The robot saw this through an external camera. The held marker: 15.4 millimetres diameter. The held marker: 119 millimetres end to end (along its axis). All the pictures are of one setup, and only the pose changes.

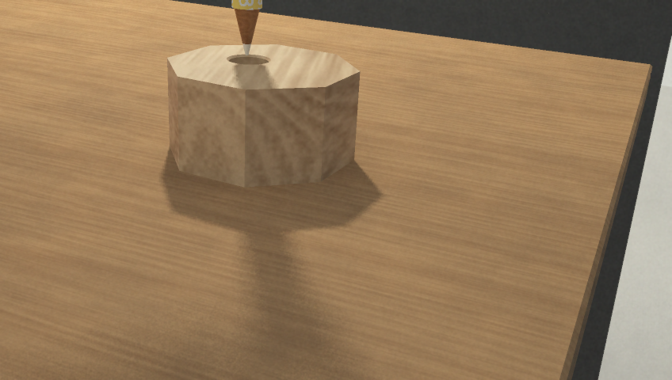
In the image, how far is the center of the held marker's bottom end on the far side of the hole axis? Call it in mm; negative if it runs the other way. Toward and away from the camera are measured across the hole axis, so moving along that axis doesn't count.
9
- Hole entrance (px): (248, 59)

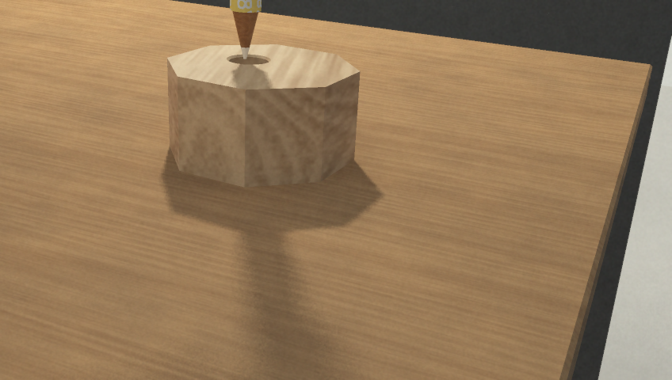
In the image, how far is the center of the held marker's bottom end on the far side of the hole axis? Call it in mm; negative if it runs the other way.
-1
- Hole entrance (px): (248, 59)

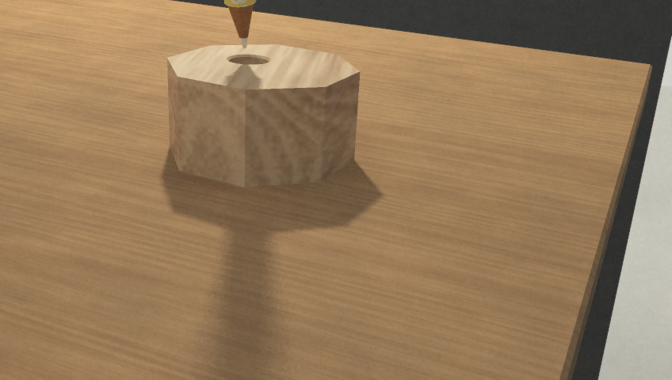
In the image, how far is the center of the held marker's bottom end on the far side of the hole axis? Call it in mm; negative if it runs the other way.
-2
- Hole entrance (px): (248, 59)
